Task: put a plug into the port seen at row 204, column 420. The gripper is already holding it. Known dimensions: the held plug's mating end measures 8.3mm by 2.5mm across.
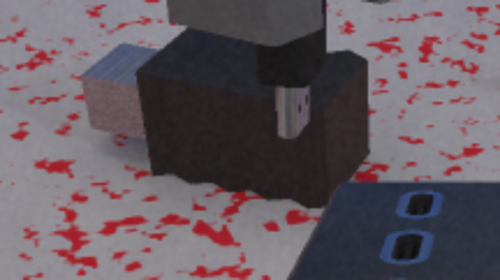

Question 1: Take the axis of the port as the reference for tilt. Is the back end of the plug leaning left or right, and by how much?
Right, 4°

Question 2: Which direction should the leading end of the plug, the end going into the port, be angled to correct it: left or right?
right

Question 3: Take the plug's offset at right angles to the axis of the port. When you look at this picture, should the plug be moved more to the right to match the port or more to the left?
right

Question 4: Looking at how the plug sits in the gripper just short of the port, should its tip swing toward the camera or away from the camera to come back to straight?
Its tip should swing 6° toward the camera.

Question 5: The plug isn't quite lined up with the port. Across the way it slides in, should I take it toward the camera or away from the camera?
toward

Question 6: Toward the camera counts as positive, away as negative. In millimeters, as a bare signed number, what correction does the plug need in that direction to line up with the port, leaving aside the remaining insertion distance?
19.1

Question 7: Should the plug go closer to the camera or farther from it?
Closer
